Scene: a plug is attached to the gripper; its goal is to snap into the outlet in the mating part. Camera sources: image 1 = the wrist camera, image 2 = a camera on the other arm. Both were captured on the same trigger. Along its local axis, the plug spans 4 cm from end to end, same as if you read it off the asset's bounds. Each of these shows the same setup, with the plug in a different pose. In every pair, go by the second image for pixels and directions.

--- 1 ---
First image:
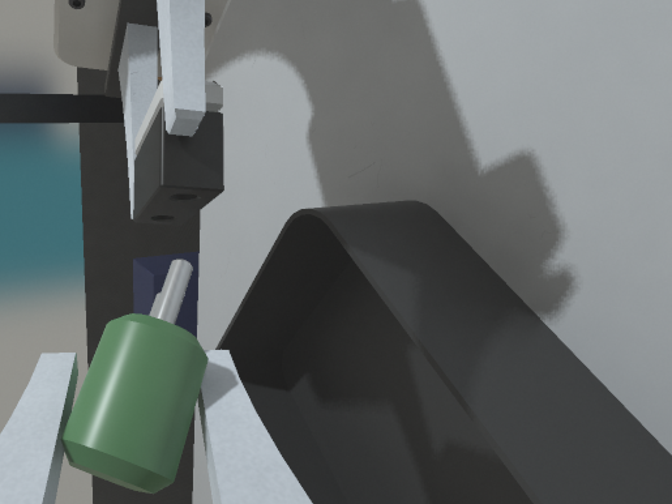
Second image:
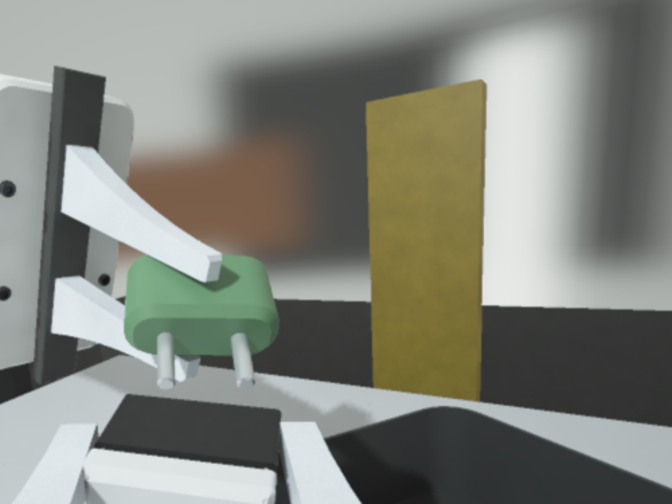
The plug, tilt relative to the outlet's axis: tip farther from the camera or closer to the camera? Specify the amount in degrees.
farther, 17°

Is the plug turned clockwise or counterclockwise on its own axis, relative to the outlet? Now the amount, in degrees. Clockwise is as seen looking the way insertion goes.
counterclockwise, 6°

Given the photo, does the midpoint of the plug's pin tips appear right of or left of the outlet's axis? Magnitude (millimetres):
left, 1.9 mm
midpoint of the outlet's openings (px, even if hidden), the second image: [201, 427]

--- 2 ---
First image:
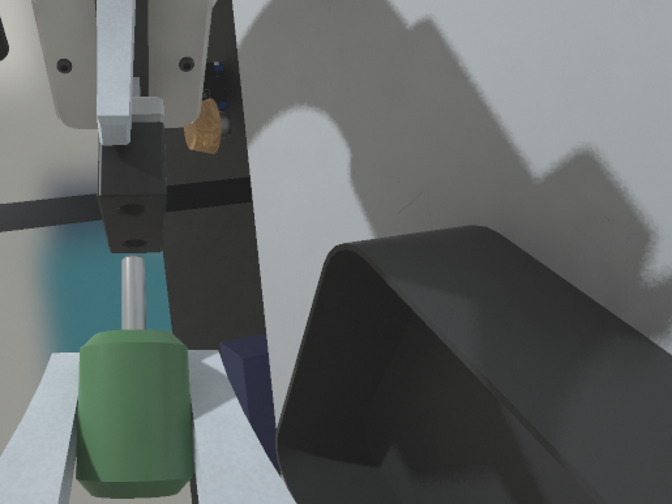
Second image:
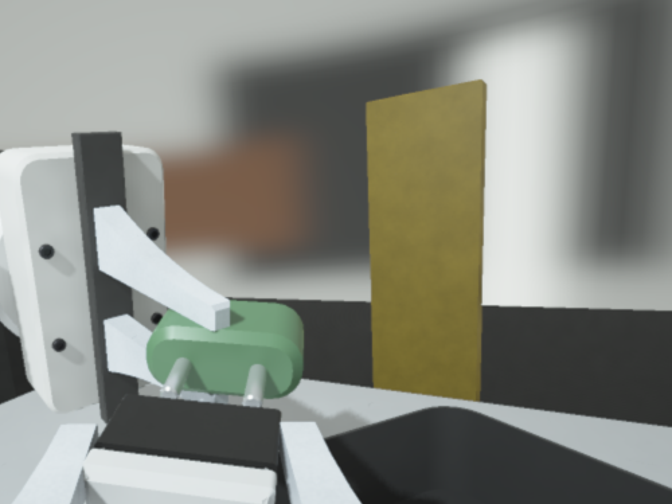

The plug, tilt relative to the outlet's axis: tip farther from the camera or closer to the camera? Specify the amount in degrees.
0°

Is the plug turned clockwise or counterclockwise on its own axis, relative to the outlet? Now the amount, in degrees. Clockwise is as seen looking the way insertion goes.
0°

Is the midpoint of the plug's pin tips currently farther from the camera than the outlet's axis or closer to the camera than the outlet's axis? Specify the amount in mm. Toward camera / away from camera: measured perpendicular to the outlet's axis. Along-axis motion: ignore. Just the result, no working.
0.0 mm

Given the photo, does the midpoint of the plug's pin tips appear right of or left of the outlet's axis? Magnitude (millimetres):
0.0 mm
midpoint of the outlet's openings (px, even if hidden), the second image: [201, 427]

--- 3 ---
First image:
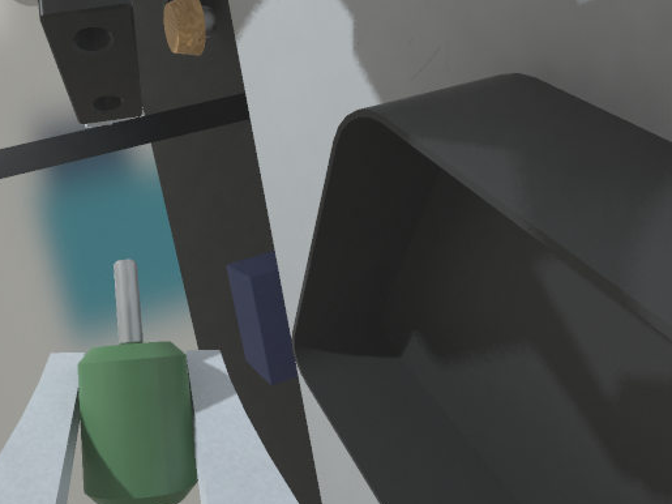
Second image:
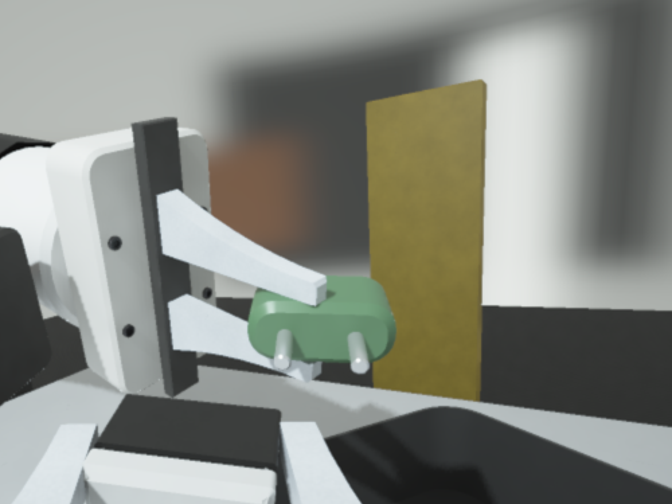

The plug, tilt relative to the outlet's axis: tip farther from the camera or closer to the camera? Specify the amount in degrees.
farther, 3°

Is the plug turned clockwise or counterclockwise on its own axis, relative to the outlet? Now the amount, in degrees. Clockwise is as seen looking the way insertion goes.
clockwise, 3°

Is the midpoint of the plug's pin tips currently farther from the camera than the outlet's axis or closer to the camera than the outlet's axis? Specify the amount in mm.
closer, 2.7 mm

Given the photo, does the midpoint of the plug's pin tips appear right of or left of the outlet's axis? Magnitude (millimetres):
right, 24.6 mm
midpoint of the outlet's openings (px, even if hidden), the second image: [201, 427]

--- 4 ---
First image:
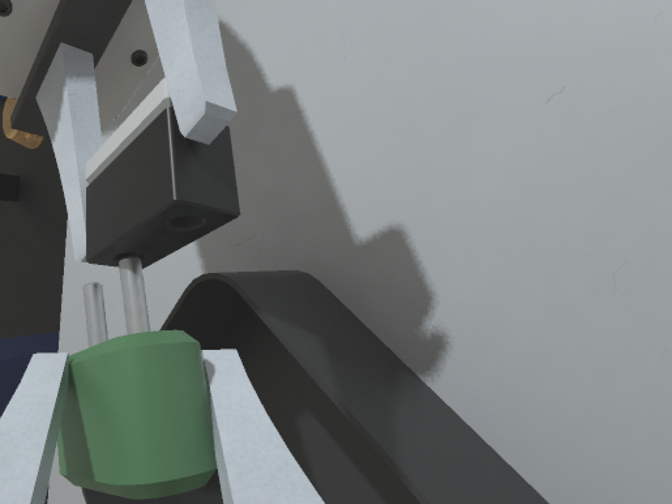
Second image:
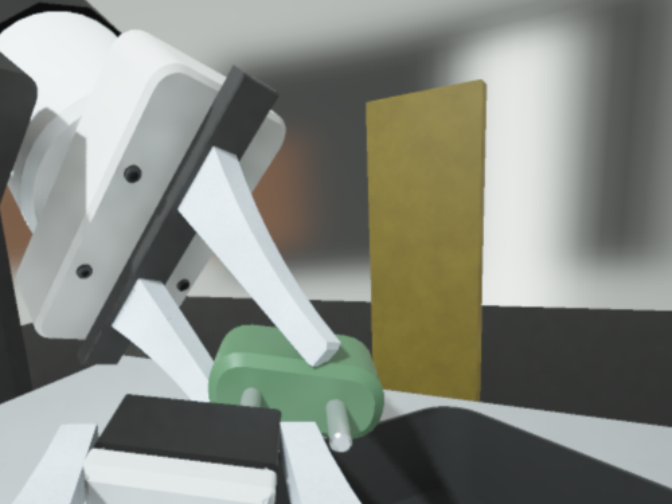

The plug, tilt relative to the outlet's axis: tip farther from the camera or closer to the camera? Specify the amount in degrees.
closer, 5°

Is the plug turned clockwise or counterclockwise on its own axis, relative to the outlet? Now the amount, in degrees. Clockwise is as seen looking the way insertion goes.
counterclockwise, 3°

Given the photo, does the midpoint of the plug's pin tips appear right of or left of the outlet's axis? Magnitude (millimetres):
right, 18.5 mm
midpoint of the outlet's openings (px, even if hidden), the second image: [201, 427]

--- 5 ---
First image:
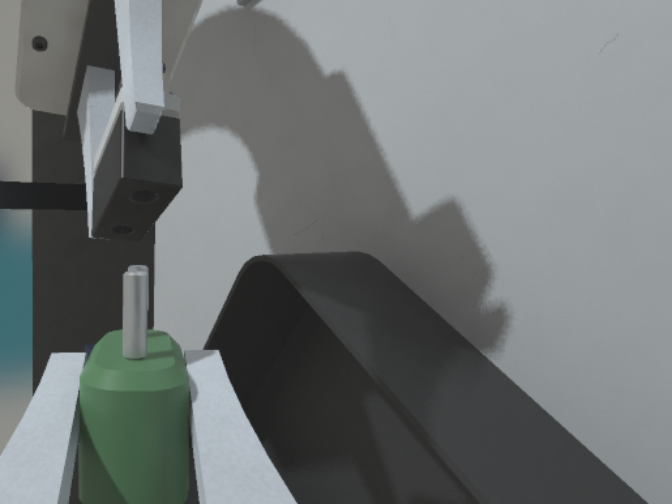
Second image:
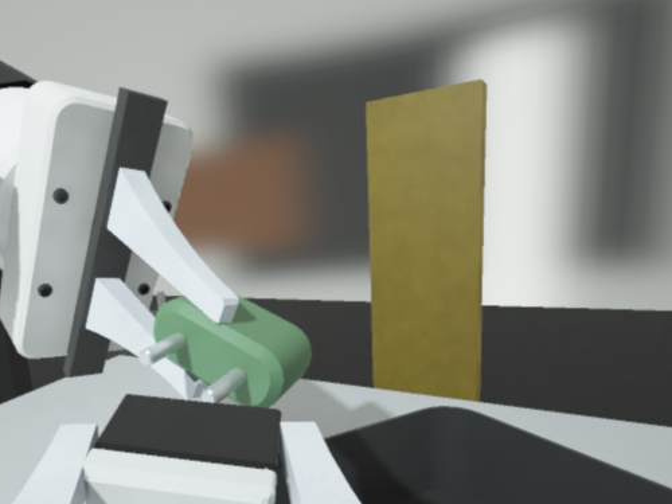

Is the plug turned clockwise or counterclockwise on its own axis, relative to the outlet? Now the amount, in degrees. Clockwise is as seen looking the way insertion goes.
counterclockwise, 17°

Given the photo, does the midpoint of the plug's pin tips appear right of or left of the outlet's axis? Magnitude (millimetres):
left, 9.3 mm
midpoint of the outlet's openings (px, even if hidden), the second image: [201, 427]

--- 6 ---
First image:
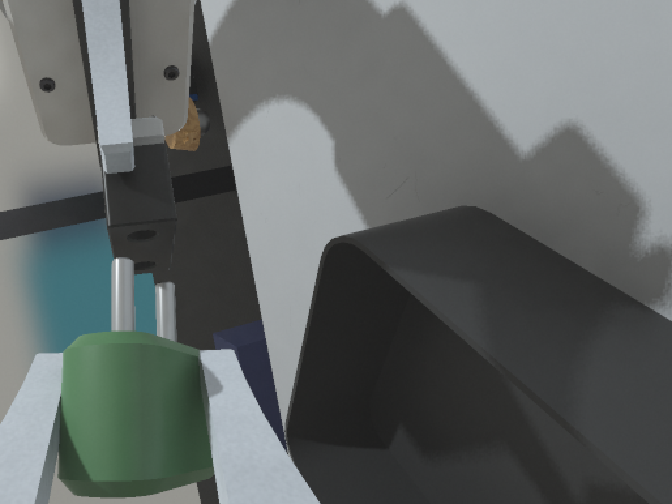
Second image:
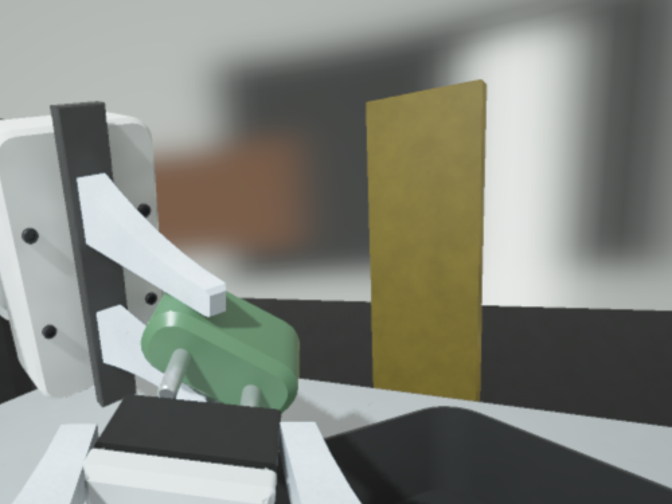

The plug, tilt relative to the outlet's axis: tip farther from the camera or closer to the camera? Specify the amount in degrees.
farther, 5°

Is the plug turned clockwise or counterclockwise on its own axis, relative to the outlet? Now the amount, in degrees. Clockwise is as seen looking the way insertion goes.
counterclockwise, 27°

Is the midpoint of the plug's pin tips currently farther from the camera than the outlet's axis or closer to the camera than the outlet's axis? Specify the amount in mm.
closer, 0.1 mm

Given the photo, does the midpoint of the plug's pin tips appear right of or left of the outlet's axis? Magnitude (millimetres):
right, 0.1 mm
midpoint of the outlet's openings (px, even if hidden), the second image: [201, 427]
